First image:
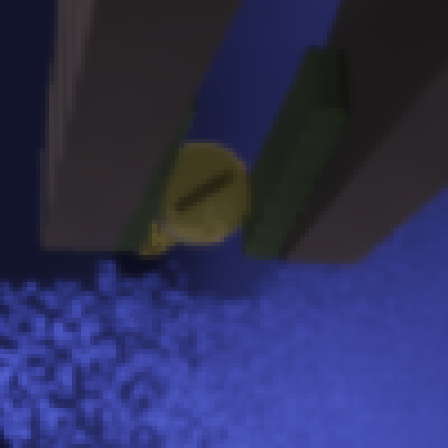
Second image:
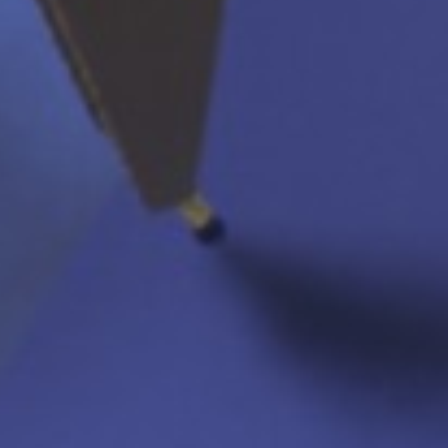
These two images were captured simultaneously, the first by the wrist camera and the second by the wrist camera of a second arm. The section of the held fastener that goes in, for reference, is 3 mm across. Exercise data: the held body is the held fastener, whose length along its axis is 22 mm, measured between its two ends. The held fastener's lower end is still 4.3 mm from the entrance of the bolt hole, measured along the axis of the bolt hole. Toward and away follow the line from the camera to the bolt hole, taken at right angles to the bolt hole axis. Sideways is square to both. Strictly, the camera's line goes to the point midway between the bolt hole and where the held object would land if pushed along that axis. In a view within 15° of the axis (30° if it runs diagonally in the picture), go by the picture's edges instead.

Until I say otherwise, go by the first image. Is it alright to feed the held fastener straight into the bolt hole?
Yes. It's lined up and straight, so guide it straight in.
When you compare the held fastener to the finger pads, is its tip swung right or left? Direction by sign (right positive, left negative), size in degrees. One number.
0
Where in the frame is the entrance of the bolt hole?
(138, 245)
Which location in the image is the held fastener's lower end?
(147, 235)
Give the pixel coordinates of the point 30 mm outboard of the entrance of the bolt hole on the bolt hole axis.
(214, 185)
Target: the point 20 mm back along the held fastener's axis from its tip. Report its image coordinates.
(198, 195)
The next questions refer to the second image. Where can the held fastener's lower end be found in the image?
(199, 215)
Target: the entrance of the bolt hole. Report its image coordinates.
(209, 230)
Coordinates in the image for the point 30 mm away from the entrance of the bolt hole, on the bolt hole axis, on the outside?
(124, 124)
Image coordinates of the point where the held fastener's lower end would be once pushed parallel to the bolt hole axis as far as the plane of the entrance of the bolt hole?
(210, 229)
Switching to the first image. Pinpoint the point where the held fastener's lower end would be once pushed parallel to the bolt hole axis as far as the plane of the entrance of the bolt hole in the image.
(138, 242)
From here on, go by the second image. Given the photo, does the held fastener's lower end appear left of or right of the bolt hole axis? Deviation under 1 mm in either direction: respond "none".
none
